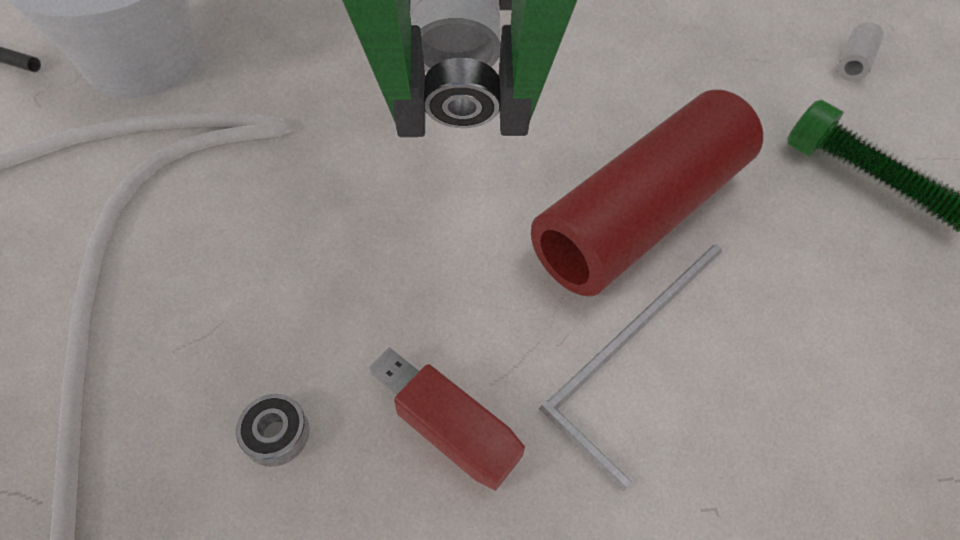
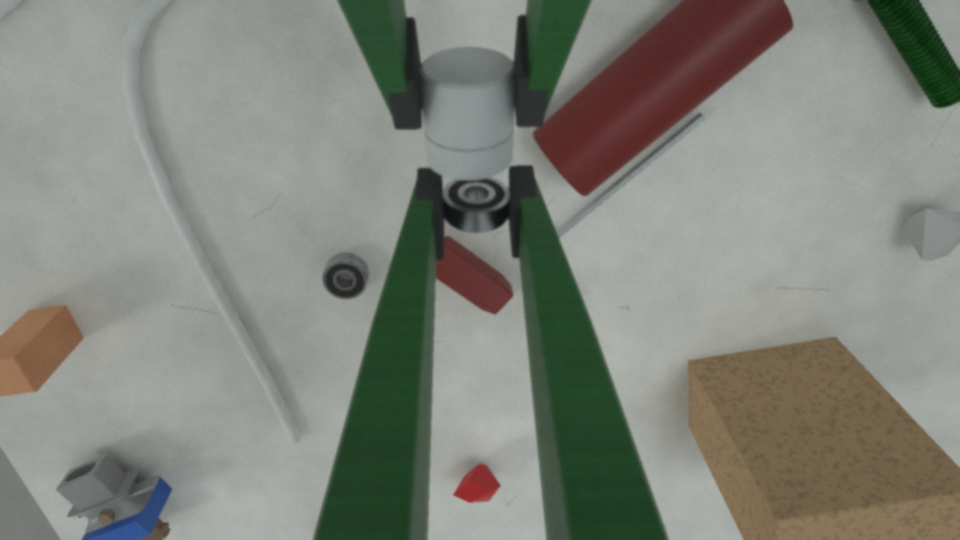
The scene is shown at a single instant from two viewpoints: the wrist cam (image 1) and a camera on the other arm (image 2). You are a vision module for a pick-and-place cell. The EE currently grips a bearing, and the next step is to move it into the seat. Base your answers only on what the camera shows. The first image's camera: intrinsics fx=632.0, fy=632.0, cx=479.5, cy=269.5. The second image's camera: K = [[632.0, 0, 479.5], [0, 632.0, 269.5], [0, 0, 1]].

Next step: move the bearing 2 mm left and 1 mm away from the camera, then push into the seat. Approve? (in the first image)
Yes. It's already straight, so go ahead.
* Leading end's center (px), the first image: (462, 82)
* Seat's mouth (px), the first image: (455, 50)
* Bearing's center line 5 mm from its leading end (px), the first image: (462, 101)
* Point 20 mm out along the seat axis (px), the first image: (456, 121)
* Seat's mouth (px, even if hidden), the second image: (469, 155)
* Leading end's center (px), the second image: (476, 192)
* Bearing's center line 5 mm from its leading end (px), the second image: (476, 208)
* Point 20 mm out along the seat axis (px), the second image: (471, 219)
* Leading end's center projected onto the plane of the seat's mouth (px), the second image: (475, 158)
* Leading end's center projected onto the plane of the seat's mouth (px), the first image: (461, 46)
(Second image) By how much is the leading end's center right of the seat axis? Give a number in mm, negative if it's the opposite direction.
2
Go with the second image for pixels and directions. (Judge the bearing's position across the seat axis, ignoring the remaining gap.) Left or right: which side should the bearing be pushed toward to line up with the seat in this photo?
left
